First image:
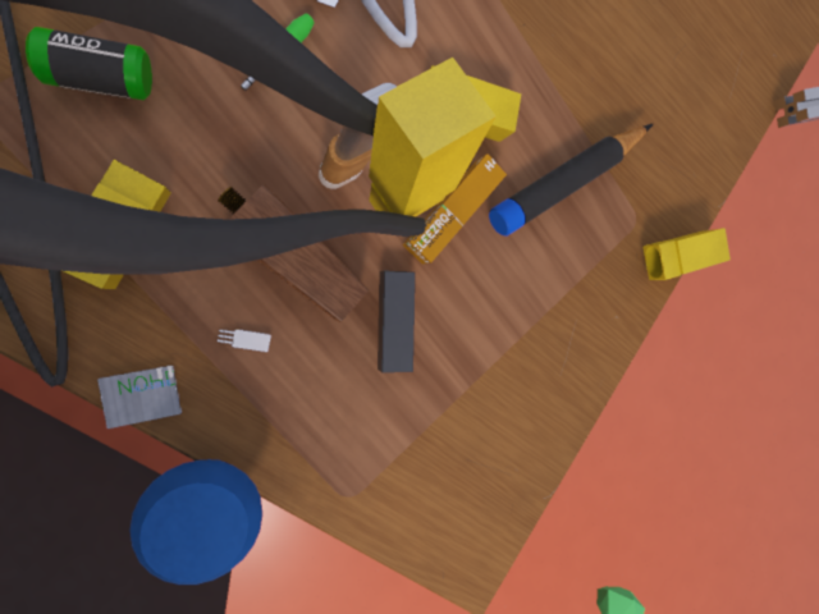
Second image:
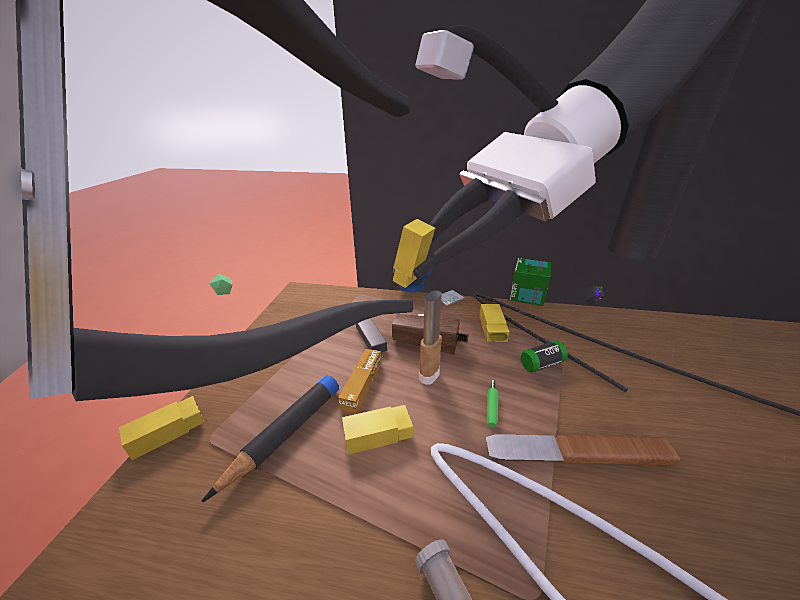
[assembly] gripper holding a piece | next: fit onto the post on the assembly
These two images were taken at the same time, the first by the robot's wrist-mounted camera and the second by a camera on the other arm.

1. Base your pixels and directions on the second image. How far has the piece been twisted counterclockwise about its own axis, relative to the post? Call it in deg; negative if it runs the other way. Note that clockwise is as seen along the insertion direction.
2
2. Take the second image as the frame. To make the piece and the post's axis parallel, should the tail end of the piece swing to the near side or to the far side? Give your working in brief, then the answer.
If it were straight, the piece would be seen about 62° from end-on
It's seen about 55° from end-on
Its tail end leans 62 - 55 = 7° to the near side, so its leading end points to the far side
=> far side
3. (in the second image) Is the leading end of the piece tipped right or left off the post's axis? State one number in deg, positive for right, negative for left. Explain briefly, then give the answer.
Leading end at (405, 279)
50 mm back along its center line: (418, 230)
If it were straight, that would be at (405, 225)
The difference has a component of 13.8 px right
At about 1.23 px/mm, that's 13.8 / 1.23 = 11.2 mm
Its tail end leans asin(11.2 / 50) = 13° that way, so its leading end points left
=> -13
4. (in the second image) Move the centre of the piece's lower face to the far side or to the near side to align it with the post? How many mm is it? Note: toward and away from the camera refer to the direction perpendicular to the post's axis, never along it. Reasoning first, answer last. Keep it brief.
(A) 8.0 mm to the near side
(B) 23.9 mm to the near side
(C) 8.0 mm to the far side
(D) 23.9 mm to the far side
The second image: leading end at (405, 279), post at (433, 295)
The first image: leading end at (406, 199), post at (377, 103)
Let g be the gap along the axis, d the offset away from the second image's camera, and s the offset to the right in the second image
s ≈ -24.3 mm
In the second image it looks 13.8 mm out along the axis: 0.86 g + 0.52 d + 0.02 s = 13.8
In the first image it looks -20.8 mm out along the axis: 0.43 g - 0.9 d + 0.01 s = -20.8
Solving: g = 2.2 mm, d = 23.9 mm
=> B
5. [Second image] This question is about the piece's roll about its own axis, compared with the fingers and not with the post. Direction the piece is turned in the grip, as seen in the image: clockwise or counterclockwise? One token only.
counterclockwise
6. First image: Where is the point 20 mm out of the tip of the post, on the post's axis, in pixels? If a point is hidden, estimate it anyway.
(392, 76)
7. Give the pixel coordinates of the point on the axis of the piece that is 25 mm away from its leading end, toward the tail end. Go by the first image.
(418, 164)
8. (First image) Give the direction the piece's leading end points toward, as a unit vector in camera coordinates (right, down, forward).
[-0.14, 0.19, 0.97]
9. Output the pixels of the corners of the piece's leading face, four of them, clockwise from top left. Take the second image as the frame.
(392, 280), (405, 270), (418, 277), (405, 288)
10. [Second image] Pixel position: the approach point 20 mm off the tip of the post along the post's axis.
(434, 274)
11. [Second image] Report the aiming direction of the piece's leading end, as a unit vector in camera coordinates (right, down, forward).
[-0.21, 0.75, 0.63]
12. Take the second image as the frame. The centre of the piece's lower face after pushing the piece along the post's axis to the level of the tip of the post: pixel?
(405, 281)
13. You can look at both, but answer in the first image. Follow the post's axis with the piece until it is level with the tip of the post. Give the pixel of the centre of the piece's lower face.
(405, 200)
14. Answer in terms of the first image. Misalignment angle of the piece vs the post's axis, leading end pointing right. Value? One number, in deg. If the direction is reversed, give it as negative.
8
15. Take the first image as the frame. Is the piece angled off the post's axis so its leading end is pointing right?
yes
